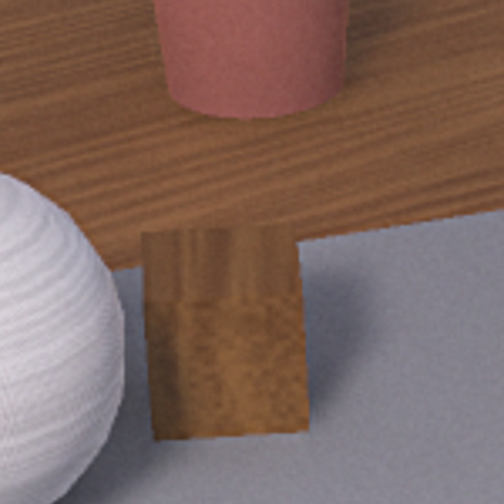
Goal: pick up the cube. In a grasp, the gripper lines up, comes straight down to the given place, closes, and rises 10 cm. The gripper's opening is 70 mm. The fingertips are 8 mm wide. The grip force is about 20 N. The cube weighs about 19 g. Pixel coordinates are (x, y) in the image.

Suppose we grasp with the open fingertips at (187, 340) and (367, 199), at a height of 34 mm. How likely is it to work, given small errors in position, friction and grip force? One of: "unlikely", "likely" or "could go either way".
unlikely
